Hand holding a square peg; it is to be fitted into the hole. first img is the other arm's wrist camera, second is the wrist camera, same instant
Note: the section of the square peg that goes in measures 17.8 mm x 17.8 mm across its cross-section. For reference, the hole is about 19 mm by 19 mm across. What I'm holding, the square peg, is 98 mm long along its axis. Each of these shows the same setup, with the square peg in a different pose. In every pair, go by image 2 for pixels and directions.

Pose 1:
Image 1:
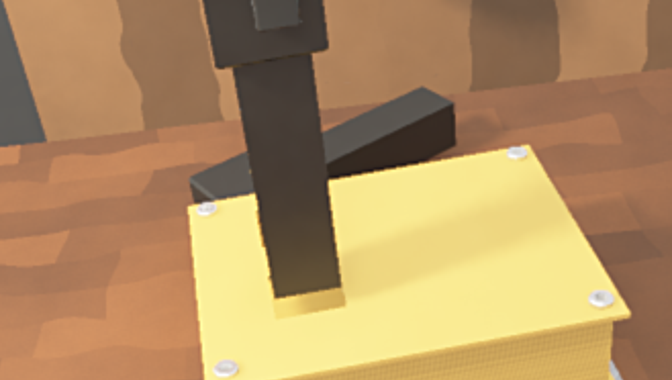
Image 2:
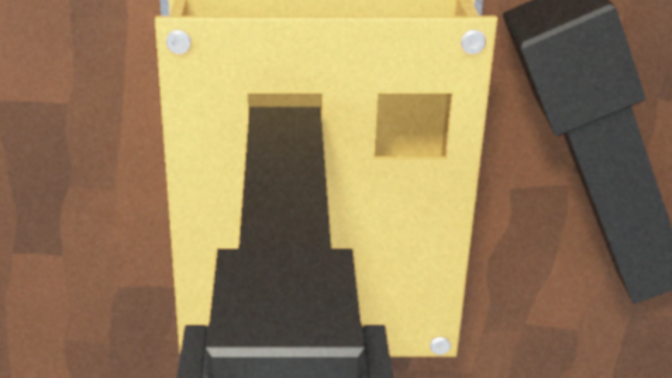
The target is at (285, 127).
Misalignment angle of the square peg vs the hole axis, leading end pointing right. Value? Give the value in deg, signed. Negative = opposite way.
0.0

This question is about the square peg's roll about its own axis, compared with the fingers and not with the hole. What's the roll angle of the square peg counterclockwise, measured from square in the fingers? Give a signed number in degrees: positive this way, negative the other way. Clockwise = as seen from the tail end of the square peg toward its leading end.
0.0

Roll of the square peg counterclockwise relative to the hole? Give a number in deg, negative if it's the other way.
0.0

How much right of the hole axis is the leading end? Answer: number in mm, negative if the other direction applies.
0

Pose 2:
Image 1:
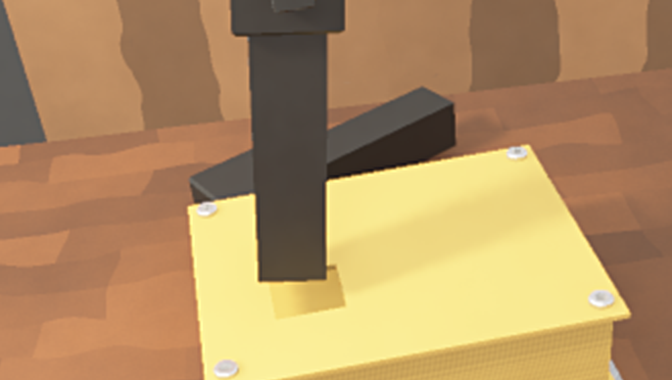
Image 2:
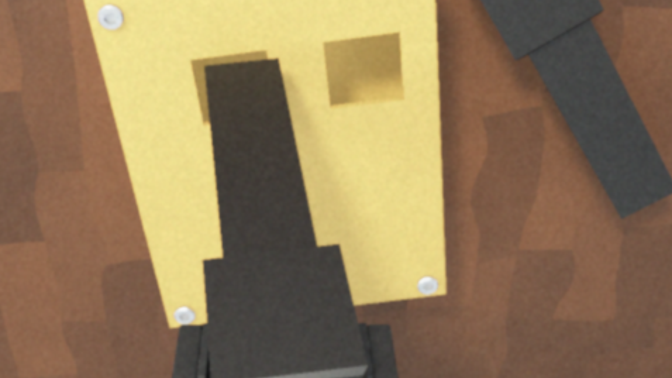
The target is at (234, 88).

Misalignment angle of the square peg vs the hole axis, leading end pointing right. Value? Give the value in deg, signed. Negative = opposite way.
-4.5

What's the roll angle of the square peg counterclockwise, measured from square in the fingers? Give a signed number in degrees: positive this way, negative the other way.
+2.6

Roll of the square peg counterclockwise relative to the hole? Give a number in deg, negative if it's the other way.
-4.0

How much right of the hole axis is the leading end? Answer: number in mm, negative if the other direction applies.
+2

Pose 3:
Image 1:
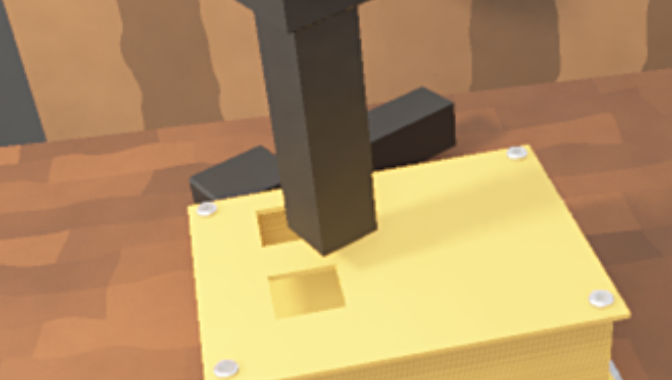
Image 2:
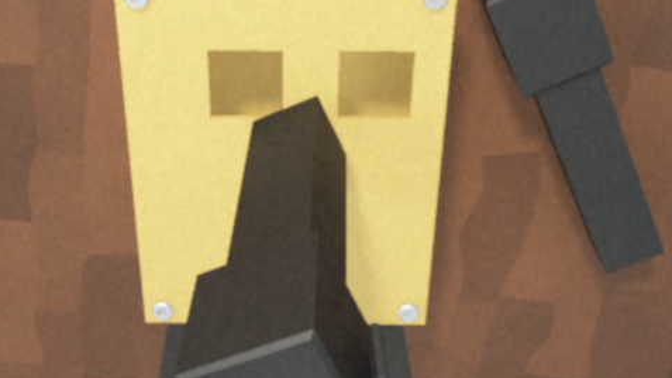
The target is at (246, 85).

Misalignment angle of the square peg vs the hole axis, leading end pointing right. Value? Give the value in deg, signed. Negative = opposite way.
+2.3

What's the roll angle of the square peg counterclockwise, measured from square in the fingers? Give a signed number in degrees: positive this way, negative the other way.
+25.2

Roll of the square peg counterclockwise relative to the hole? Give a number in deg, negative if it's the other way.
+25.2

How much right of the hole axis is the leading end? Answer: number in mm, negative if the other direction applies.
+14
